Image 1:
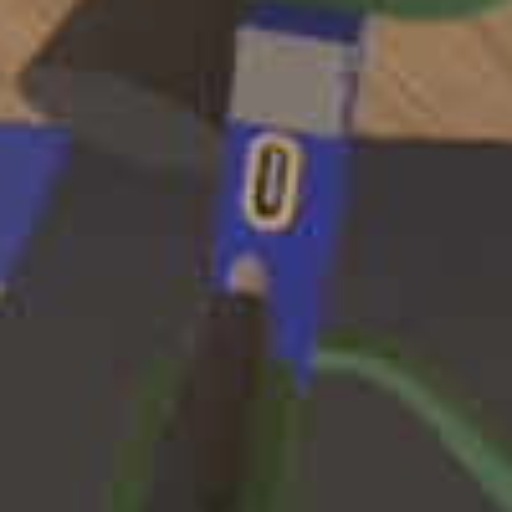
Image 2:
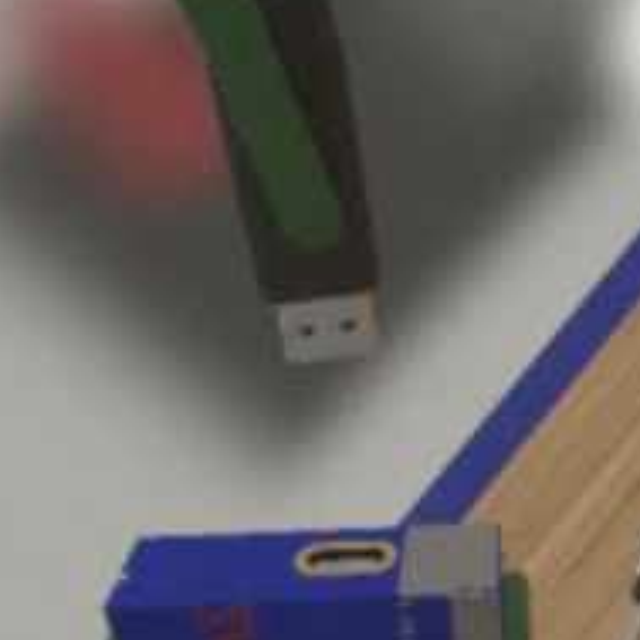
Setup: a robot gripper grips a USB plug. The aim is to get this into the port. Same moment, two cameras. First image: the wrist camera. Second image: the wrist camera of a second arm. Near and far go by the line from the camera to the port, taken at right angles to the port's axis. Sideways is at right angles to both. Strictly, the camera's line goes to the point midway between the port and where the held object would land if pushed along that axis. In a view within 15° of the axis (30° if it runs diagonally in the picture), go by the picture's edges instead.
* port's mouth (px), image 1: [270, 181]
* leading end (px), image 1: [251, 295]
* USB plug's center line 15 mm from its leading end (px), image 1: [221, 398]
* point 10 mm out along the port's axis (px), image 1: [253, 226]
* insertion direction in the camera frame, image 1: [-0.01, -0.36, 0.93]
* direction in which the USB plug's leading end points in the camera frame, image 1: [-0.03, -0.39, 0.92]
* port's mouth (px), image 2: [346, 557]
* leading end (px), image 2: [333, 353]
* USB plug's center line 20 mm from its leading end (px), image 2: [293, 146]
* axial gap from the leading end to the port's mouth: 2.7 cm
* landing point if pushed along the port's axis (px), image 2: [367, 572]
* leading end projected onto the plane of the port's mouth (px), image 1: [298, 163]
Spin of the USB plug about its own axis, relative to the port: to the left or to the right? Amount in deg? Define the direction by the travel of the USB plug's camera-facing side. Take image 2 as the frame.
9 degrees right
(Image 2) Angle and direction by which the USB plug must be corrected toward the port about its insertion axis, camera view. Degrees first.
9° clockwise
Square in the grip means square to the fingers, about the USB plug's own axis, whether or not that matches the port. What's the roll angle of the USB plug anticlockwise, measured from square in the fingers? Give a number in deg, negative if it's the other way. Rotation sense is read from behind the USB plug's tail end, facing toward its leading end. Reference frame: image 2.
-3
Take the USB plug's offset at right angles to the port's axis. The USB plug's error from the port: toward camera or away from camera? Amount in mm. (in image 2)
Toward camera, 3 mm.
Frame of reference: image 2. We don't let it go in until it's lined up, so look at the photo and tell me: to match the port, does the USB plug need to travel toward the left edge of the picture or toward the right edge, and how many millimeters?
Toward the left edge, 2 mm
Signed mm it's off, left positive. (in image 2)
-2 mm
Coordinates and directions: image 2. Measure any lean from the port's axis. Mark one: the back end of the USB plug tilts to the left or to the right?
left
